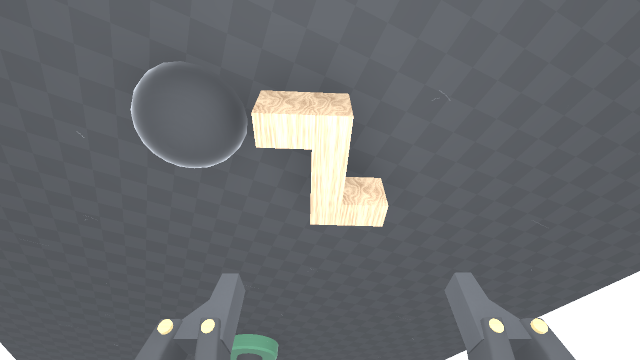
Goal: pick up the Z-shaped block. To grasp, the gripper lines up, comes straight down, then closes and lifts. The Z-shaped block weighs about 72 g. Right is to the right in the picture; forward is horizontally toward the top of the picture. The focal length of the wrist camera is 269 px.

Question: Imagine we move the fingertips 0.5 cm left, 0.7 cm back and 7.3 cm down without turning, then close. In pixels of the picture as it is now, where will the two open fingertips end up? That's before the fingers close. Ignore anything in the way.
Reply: [260, 185] and [397, 184]

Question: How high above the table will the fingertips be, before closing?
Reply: 3.7 cm

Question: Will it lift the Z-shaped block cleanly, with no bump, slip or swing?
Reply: No.
